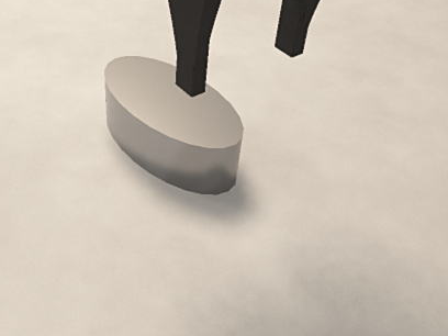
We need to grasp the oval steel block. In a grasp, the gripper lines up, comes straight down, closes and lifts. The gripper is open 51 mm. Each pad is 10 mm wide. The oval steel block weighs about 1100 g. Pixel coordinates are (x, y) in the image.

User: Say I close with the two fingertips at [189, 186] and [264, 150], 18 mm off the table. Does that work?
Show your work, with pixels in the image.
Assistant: Way in: clear.
The fingers overlap it by 16 mm from their tips.
They meet a corner or a slope.
That's too steep for friction to hold.
Answer: No.
